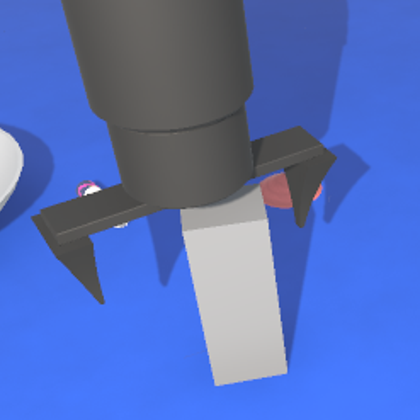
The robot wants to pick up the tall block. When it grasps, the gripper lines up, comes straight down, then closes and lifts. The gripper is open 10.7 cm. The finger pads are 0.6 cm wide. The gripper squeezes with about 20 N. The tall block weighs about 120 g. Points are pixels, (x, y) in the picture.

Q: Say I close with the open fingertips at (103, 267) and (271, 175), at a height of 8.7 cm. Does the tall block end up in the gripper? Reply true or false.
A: false
